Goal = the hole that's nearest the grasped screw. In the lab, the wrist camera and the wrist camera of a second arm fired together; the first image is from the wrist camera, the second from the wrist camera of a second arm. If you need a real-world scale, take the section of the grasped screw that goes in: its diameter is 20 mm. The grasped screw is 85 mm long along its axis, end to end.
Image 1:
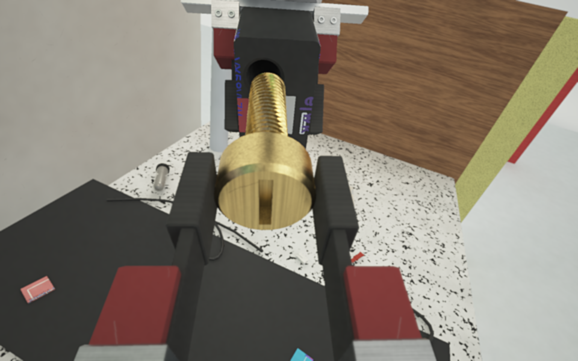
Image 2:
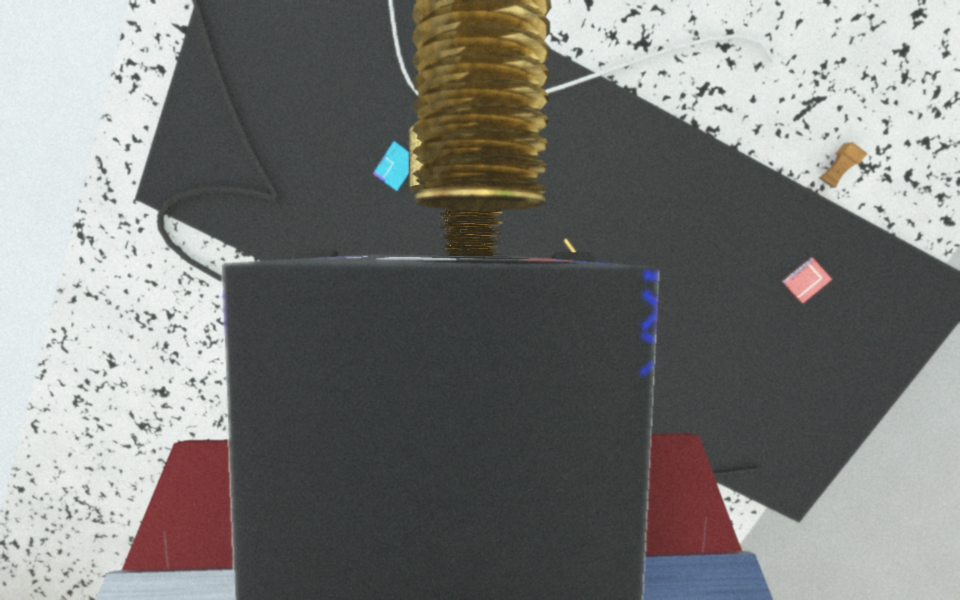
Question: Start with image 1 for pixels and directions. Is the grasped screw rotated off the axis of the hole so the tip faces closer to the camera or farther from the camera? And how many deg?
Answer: 0.0°
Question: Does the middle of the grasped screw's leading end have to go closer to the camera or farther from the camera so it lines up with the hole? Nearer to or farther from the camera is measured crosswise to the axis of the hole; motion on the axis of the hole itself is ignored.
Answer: Closer
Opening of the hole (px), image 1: [263, 78]
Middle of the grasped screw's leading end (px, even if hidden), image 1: [267, 88]
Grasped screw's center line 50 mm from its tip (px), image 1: [266, 144]
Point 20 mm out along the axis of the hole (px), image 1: [263, 96]
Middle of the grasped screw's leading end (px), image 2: [479, 205]
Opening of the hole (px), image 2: [496, 261]
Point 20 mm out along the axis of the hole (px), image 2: [498, 122]
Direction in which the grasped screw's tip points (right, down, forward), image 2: [-0.01, 0.99, 0.10]
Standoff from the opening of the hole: 8.3 mm
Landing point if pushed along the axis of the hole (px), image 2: [479, 261]
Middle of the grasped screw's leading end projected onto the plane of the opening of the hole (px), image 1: [267, 81]
